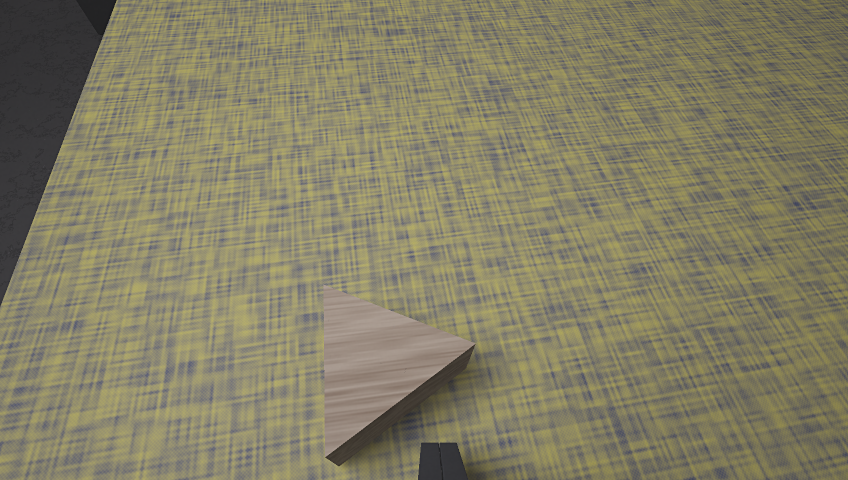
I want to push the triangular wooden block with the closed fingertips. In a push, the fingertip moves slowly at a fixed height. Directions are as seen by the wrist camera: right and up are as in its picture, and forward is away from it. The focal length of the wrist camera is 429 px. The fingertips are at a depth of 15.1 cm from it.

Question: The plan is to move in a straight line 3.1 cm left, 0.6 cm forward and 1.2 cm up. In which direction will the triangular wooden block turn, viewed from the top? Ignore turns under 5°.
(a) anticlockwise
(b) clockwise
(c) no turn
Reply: b

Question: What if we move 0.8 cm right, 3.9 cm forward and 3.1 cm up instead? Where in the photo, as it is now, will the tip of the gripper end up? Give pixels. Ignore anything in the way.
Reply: [453, 347]

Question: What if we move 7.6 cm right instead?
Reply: [653, 462]

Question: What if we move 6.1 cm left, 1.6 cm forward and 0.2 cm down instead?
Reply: [281, 445]

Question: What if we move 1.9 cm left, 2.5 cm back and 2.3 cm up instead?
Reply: [377, 429]
